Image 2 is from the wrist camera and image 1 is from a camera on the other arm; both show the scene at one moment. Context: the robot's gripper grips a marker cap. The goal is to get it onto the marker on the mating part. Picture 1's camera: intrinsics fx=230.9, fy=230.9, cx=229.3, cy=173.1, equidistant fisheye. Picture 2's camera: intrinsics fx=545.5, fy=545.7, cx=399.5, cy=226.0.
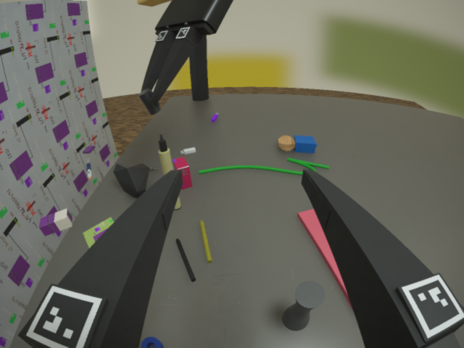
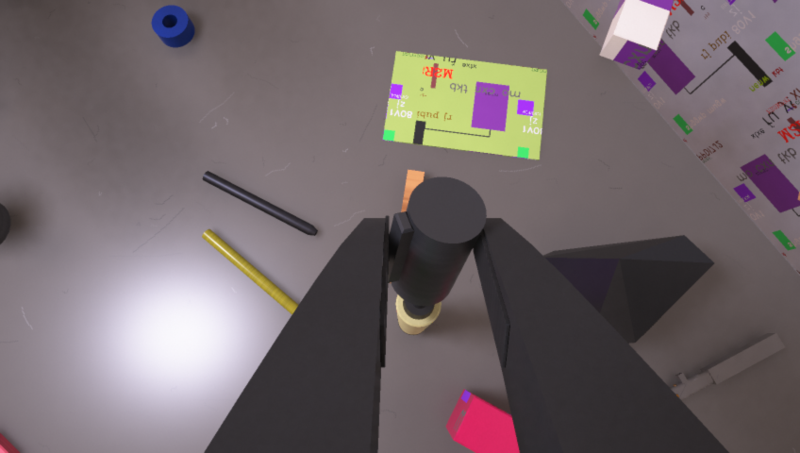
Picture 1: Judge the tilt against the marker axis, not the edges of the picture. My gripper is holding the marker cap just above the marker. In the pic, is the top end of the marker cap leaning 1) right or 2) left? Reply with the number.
2
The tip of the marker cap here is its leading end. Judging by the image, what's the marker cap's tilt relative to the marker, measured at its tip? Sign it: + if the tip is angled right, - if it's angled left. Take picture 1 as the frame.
20.5°
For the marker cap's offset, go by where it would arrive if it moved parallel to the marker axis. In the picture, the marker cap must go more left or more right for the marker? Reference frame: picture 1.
More right
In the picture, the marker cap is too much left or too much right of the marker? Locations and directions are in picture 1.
Too much left
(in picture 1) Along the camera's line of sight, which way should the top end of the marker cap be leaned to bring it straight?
Away from the camera
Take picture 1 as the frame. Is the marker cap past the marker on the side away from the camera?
No
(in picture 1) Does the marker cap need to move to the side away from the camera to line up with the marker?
Yes
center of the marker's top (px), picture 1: (160, 134)
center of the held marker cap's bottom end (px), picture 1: (155, 111)
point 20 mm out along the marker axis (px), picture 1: (158, 120)
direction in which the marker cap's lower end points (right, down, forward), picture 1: [0.34, 0.66, 0.67]
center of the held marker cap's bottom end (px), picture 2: (421, 276)
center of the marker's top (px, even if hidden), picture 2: (420, 297)
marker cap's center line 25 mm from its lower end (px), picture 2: (443, 219)
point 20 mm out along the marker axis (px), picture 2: (423, 289)
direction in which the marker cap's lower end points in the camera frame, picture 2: [-0.14, 0.52, 0.84]
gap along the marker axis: 32 mm
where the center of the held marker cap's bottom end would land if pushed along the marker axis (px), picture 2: (417, 291)
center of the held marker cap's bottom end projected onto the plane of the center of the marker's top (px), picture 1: (160, 135)
